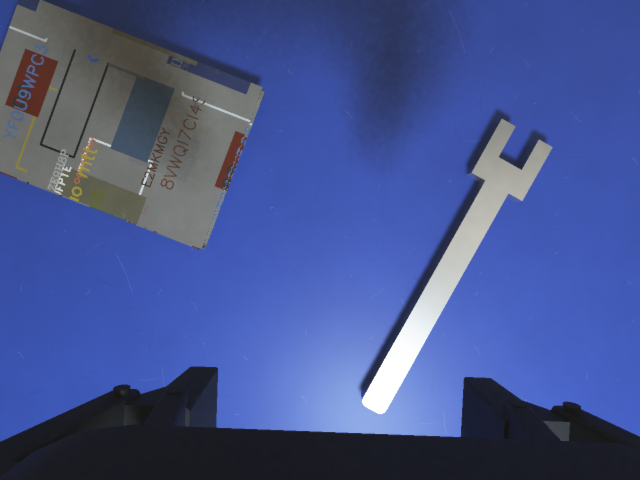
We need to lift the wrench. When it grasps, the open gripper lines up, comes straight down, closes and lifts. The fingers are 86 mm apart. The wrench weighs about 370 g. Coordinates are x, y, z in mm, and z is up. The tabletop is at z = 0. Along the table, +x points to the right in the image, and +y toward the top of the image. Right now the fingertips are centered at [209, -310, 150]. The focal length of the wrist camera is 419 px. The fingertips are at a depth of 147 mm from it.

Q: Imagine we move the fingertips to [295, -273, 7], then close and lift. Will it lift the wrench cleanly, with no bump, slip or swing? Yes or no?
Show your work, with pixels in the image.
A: Open fingertips: [390, 259] and [515, 264]
Their height above the table: 7 mm
Way in: clear.
The fingers overlap it by 4 mm from their tips.
Width at the pads: 30 mm
Once gripped, the pads press on it head-on.
Weight: about 370 g
Center of mass: [453, 259], 2 mm horizontally from the middle of where it's gripped
The pads can hold that.
Answer: Yes

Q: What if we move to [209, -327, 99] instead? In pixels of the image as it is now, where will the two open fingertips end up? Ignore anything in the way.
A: [243, 389] and [424, 396]

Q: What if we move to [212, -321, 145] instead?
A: [226, 424] and [463, 433]

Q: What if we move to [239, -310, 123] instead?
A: [303, 371] and [509, 379]

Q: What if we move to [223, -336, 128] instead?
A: [263, 440] and [475, 448]

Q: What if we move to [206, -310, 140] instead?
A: [215, 387] and [444, 396]

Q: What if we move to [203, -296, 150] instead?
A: [198, 359] and [444, 369]

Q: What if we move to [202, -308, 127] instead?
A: [213, 369] and [425, 378]
